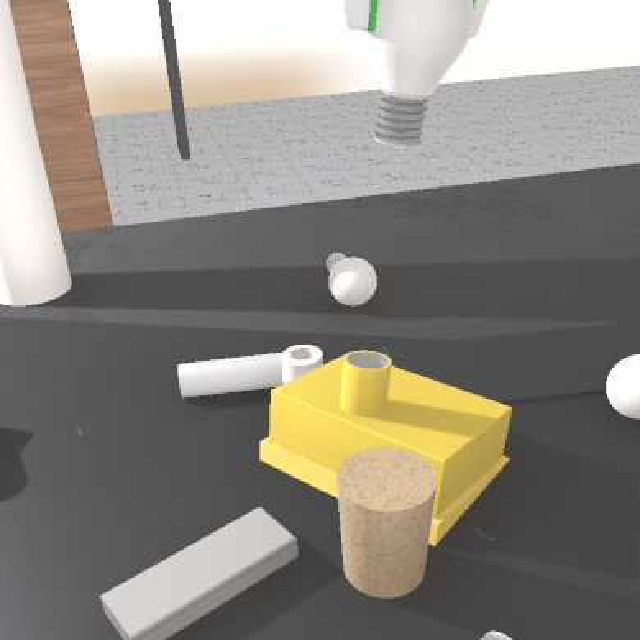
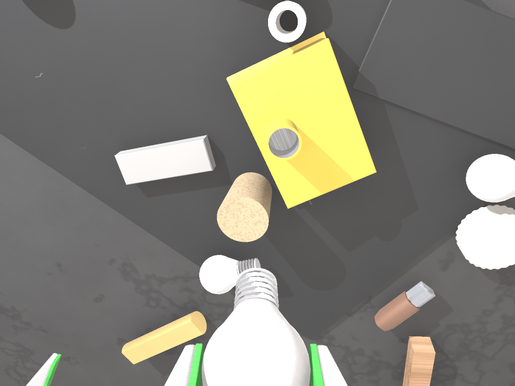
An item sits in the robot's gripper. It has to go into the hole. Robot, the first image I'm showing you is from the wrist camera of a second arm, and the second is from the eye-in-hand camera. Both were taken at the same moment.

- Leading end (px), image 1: [396, 142]
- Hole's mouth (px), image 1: [367, 360]
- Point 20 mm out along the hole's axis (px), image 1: [372, 309]
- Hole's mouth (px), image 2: [283, 143]
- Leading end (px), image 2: [256, 282]
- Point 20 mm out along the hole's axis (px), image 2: [286, 155]
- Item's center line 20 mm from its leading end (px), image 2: [256, 332]
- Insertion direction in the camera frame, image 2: [0.00, -0.39, 0.92]
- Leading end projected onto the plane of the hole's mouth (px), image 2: [256, 189]
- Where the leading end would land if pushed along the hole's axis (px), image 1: [370, 394]
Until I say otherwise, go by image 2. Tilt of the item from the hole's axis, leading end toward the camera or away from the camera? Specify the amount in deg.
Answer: 8° toward
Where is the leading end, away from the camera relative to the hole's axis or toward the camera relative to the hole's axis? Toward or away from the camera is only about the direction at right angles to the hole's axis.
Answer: Away
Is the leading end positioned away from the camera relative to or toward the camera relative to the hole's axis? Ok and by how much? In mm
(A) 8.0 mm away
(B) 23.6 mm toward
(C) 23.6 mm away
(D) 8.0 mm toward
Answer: C
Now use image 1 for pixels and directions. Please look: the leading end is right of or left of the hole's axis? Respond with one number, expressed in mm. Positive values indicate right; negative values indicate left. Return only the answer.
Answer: 2.3
